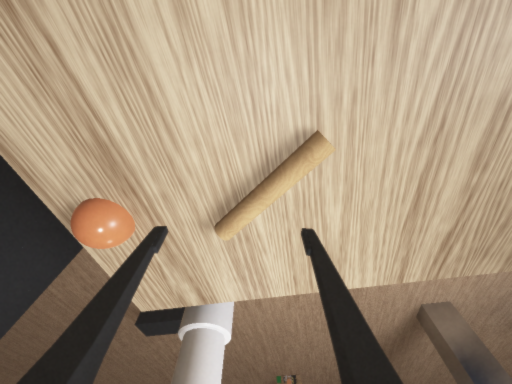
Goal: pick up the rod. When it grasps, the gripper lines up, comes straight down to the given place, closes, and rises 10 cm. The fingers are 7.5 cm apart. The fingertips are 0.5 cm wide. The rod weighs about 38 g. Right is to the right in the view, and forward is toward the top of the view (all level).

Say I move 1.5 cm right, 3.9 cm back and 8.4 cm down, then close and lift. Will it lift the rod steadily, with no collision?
No.

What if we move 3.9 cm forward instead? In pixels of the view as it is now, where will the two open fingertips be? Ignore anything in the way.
[149, 165] and [310, 168]

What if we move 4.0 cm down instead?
[187, 190] and [291, 192]
